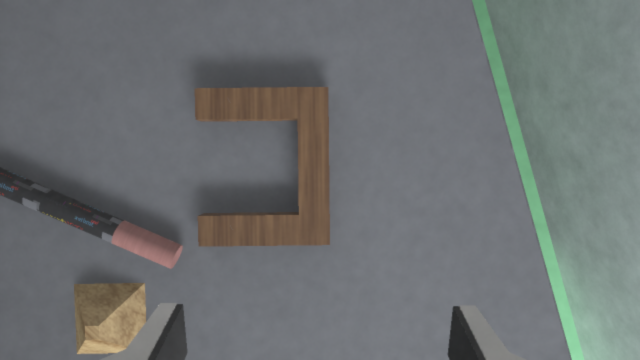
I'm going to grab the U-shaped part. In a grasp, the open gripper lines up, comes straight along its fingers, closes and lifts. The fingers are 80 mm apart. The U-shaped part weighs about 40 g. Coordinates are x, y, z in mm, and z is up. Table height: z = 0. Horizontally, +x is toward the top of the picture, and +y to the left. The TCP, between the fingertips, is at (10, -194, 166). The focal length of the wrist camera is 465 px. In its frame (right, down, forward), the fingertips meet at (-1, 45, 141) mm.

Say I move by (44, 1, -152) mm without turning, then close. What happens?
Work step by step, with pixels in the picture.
Open fingertips: (252, 170) and (380, 171)
Their height above the table: 14 mm
Way in: clear.
The fingers overlap it by 4 mm from their tips.
Width at the pads: 18 mm
Once gripped, the pads press on it head-on.
Weight: about 40 g
Center of mass: (277, 166)
The pads can hold that.
Answer: It's held firmly, and lifts cleanly.

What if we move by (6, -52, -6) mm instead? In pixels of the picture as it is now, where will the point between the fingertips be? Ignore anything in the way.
(483, 304)

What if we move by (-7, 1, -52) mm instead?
(315, 298)

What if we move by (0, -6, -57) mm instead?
(333, 279)
